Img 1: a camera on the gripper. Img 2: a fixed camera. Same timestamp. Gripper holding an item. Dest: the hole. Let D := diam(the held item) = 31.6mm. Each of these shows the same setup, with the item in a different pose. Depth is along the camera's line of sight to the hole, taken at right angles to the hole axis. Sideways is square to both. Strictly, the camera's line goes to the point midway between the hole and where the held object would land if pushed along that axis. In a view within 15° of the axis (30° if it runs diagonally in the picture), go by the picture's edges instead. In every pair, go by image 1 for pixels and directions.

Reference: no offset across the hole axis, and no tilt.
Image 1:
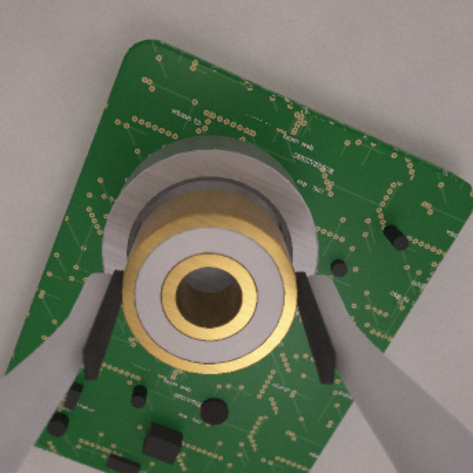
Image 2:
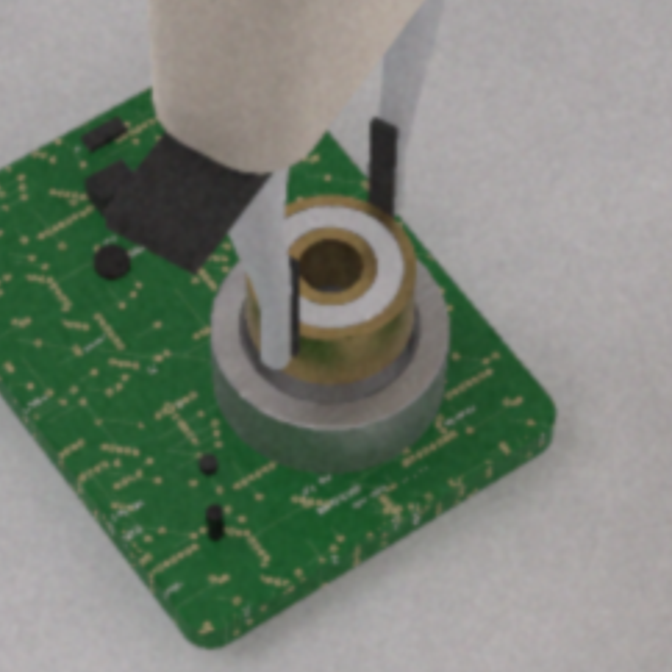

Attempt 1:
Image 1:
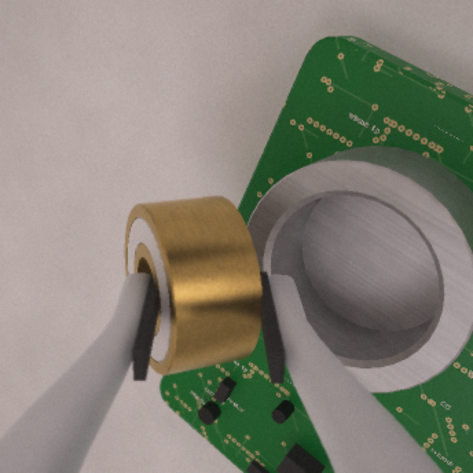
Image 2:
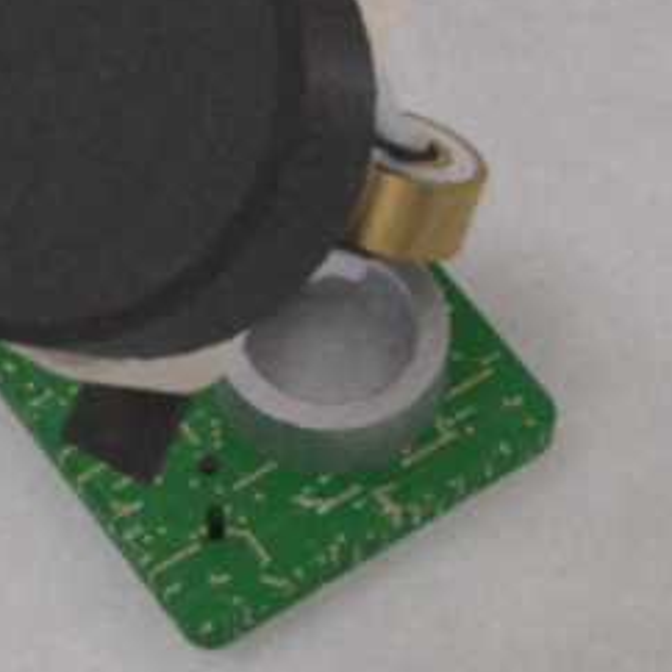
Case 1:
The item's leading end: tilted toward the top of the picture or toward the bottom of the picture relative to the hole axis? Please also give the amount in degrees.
Down, 23.1 degrees
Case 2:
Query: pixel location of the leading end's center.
(224,277)
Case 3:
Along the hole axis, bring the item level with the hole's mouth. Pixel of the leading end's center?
(249,262)
